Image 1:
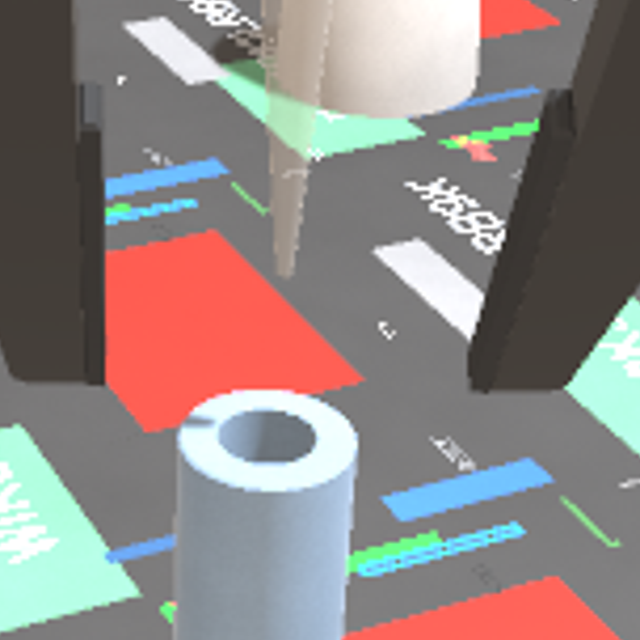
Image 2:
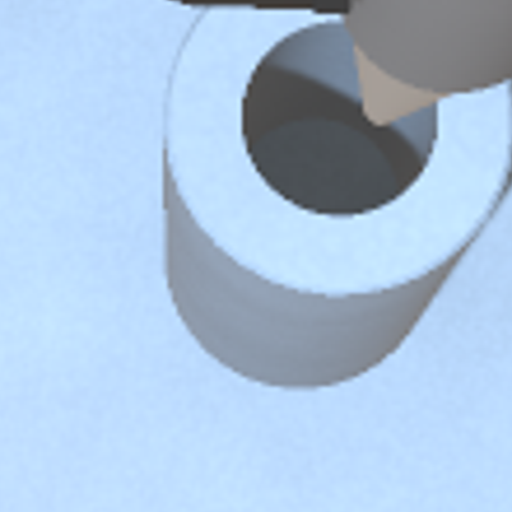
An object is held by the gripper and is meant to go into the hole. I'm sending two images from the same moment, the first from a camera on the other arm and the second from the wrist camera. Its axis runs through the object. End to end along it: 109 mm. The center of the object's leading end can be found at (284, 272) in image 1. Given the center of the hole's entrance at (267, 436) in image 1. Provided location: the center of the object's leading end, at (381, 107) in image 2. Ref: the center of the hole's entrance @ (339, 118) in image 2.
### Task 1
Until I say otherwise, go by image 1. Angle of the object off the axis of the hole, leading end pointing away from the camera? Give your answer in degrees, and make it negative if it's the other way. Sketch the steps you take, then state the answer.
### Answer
If it were straight, the object would be seen about 61° from end-on
It's seen about 62° from end-on
Its upper end leans 62 - 61 = 1° further from the camera, so its leading end points nearer to the camera
Final answer: -1
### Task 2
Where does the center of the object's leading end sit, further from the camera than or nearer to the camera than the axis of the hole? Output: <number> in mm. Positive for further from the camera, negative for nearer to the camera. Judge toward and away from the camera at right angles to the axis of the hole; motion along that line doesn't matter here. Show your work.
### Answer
Leading end at (284, 272), hole at (267, 436)
Gap along the axis ≈ 23.2 mm
Pushed straight in, it lands at (276, 425)
Its miss has a component of 11.5 px further from the camera
Scale that way ≈ 4.17 px/mm
Offset = 11.5 / 4.17 = 2.8 mm
Final answer: 2.8
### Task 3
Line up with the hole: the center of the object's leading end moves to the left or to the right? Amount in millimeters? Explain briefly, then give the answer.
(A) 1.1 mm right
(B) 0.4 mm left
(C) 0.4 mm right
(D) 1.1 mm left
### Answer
Leading end at (284, 272), hole at (267, 436)
Gap along the axis ≈ 23.2 mm
Pushed straight in, it lands at (276, 425)
Its miss has a component of 8.3 px to the right
Scale that way ≈ 7.54 px/mm
Offset = 8.3 / 7.54 = 1.1 mm
Final answer: D
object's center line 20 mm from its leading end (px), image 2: (405, 62)
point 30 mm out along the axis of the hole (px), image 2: (359, 51)
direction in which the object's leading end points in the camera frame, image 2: [0.01, 0.14, 0.99]
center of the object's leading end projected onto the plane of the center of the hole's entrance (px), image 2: (363, 154)
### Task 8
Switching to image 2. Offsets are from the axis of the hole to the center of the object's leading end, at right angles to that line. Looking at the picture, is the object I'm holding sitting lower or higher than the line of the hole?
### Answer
lower
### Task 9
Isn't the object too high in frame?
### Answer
No
